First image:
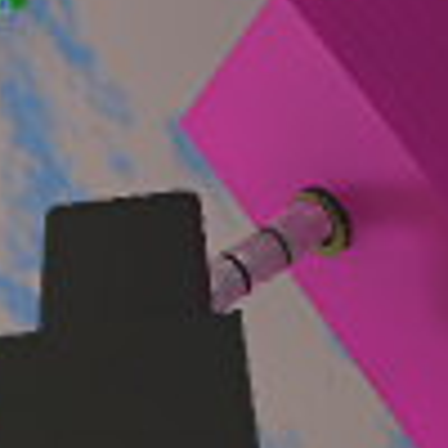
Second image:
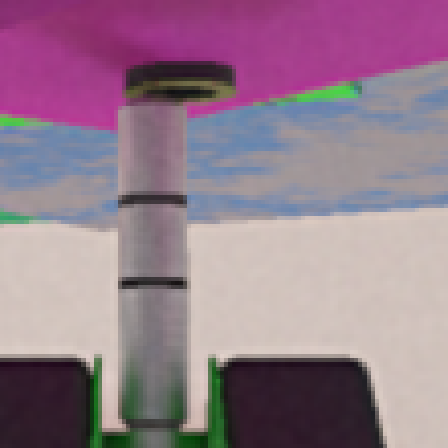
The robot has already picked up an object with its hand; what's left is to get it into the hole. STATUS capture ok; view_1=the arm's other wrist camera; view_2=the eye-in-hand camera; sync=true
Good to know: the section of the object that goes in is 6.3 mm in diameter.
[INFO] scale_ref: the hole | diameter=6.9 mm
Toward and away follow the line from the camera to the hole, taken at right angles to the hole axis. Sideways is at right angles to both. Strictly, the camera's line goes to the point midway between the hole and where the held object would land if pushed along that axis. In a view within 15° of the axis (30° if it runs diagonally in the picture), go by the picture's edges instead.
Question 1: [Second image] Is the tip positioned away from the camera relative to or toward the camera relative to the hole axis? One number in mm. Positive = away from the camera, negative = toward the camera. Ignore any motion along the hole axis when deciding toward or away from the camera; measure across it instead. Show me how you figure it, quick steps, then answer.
The second image: tip at (152, 100), hole at (180, 92)
The first image: tip at (318, 217), hole at (315, 225)
Let g be the gap along the axis, d the offset away from the second image's camera, and s the offset to the right in the second image
s ≈ -2.6 mm
In the second image it looks 0.6 mm out along the axis: 0.98 g + 0.21 d = 0.6
In the first image it looks -0.7 mm across the axis (down is positive): -0.69 d + 0.72 s = -0.7
Solving: g = 1.0 mm, d = -1.7 mm
Answer: -1.7
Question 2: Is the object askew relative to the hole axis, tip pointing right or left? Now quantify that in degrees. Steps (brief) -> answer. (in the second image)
Tip at (152, 100)
30 mm back along its center line: (153, 430)
If it were straight, that would be at (153, 430)
The difference has a component of 0.0 px right
At about 11.26 px/mm, that's 0.0 / 11.26 = 0.0 mm
Its rear end leans asin(0.0 / 30) = 0° that way
Answer: 0°
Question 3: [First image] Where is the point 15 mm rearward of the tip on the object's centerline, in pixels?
(242, 268)
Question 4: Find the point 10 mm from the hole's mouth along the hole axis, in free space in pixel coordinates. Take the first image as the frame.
(266, 258)
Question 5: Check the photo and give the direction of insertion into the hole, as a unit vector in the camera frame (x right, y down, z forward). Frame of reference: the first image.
[0.80, -0.44, 0.41]
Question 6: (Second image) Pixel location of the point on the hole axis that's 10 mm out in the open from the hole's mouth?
(181, 200)
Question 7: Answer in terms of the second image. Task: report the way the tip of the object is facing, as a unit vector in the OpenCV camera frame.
[0.01, -0.99, 0.12]
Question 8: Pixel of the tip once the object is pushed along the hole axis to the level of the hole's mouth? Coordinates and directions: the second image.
(152, 89)
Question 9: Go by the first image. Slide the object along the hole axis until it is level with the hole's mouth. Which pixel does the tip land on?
(323, 213)
